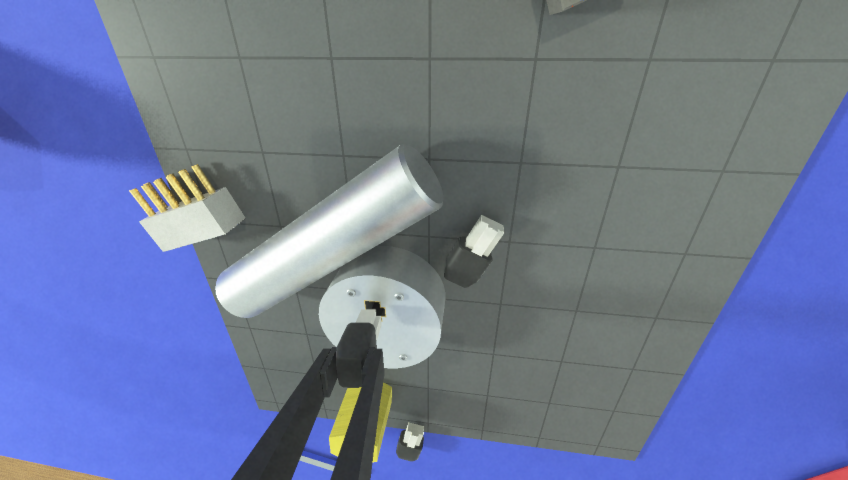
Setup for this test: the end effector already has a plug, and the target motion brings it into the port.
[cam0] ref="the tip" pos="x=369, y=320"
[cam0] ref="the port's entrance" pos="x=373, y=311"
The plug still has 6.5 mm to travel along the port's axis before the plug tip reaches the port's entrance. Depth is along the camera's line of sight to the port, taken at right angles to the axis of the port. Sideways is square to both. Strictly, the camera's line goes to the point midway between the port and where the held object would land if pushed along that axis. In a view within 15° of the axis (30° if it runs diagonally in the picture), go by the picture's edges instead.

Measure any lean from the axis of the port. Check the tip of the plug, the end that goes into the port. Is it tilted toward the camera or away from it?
Away from it

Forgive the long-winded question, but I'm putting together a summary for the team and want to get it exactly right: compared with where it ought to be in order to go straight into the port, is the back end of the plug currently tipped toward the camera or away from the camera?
Toward
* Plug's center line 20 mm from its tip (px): x=359, y=347
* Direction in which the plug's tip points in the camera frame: [0.06, -0.33, 0.94]
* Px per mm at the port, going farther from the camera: 1.5
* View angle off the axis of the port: 45 degrees
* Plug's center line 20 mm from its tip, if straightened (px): x=356, y=354
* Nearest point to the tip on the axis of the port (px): x=369, y=320
